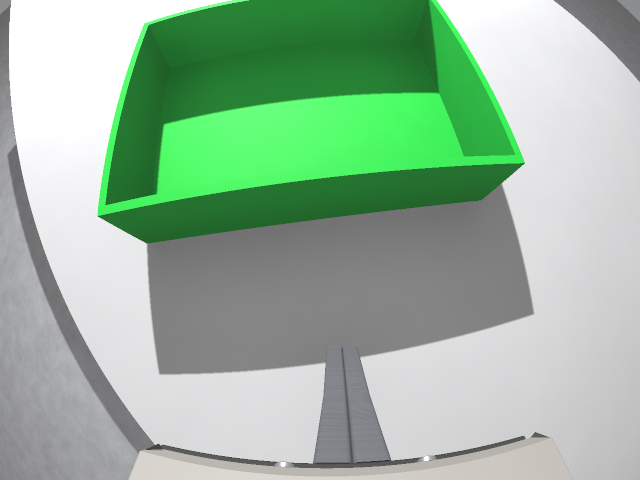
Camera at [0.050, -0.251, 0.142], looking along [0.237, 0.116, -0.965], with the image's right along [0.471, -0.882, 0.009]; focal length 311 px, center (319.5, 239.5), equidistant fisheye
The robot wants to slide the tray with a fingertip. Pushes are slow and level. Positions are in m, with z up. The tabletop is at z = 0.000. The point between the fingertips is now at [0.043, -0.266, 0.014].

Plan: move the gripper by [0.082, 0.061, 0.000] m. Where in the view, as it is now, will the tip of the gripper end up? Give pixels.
[306, 134]

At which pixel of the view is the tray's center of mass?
[301, 97]

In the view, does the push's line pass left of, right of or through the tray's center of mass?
Through it

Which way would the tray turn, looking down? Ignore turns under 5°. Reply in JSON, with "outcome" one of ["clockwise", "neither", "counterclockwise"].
{"outcome": "neither"}

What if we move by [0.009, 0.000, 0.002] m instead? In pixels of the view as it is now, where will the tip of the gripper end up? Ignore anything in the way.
[352, 334]

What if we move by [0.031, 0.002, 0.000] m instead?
[371, 284]

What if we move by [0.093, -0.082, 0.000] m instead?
[555, 248]
